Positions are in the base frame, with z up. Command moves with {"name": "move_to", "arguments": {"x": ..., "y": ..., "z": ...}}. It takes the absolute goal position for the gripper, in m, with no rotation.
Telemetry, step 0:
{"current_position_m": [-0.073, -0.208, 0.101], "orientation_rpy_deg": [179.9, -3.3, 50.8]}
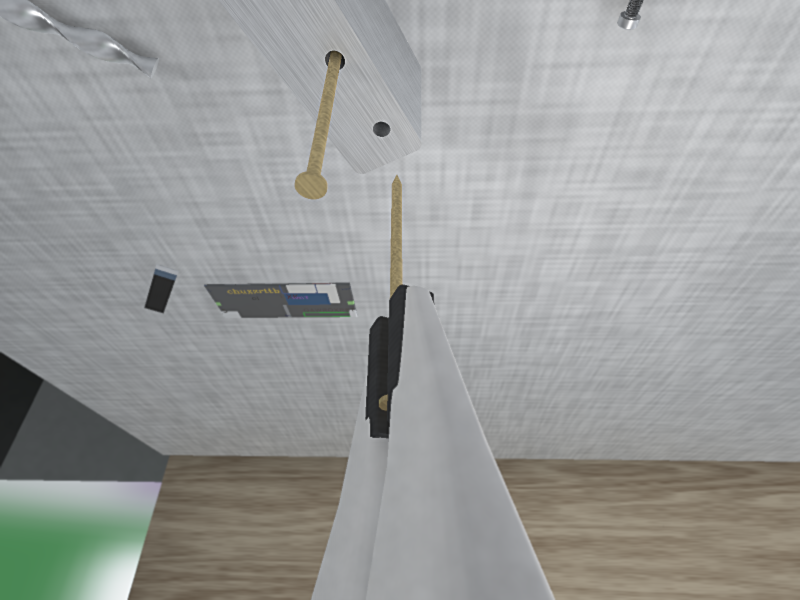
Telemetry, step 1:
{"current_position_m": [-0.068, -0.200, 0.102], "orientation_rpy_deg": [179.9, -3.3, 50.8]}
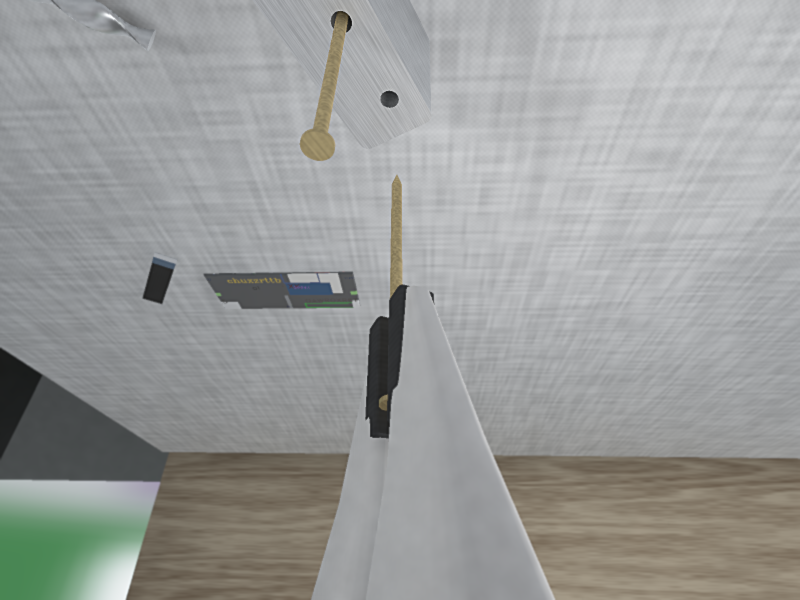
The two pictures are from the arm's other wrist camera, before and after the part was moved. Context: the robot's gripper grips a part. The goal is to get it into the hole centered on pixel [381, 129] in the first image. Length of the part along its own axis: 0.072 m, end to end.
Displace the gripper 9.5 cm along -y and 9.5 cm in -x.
{"name": "move_to", "arguments": {"x": -0.163, "y": -0.295, "z": 0.102}}
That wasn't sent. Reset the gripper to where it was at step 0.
{"name": "move_to", "arguments": {"x": -0.073, "y": -0.208, "z": 0.101}}
